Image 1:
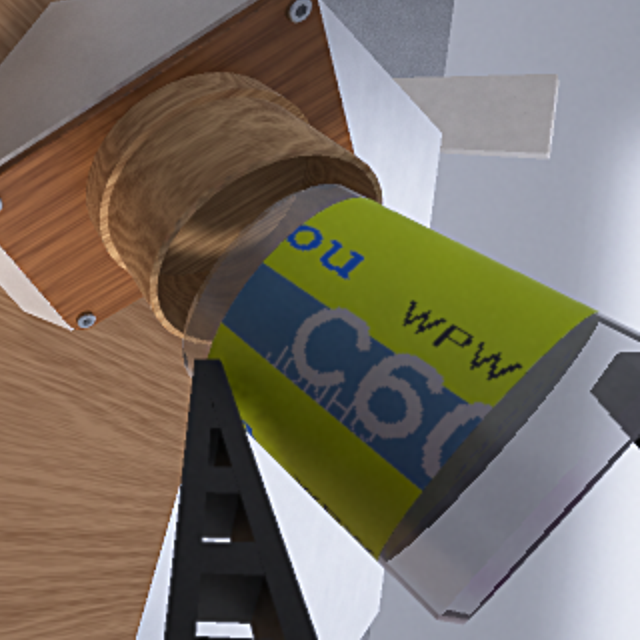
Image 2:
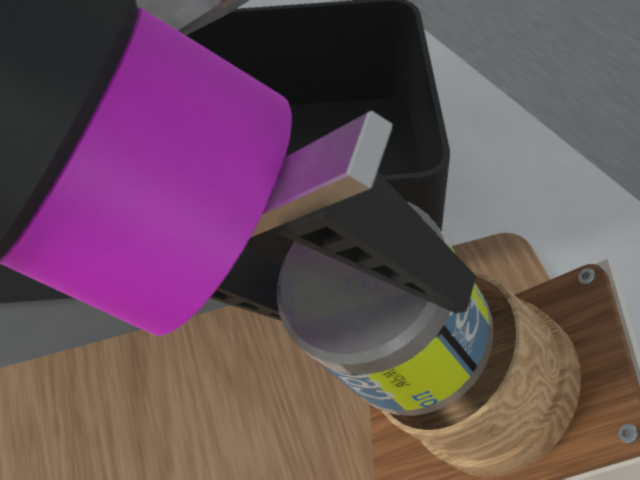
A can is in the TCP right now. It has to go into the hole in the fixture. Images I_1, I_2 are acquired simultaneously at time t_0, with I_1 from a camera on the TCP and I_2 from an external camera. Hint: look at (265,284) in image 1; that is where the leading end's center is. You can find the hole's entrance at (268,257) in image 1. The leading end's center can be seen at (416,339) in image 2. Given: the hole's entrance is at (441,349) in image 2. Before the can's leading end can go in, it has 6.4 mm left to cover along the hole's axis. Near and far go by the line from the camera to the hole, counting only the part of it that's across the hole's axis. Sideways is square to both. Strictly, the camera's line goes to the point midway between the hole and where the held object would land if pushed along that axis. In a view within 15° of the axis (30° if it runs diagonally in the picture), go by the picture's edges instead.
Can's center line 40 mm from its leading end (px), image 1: (499,451)

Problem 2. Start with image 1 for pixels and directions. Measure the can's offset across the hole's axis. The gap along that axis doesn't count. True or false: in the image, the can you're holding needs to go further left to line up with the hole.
False

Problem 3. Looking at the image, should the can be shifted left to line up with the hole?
No
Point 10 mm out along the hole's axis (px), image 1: (299,291)

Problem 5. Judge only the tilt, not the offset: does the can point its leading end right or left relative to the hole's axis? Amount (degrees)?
Left, 13 degrees
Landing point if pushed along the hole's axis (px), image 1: (246,262)
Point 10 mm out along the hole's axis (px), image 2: (422,336)
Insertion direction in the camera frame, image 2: [0.64, 0.47, 0.61]
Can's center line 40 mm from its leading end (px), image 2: (368,286)
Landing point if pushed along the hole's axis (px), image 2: (428,348)

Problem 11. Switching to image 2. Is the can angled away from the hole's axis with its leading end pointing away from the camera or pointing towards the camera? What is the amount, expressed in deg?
Away, 16 degrees

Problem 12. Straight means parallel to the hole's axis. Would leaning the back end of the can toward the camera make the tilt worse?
Yes
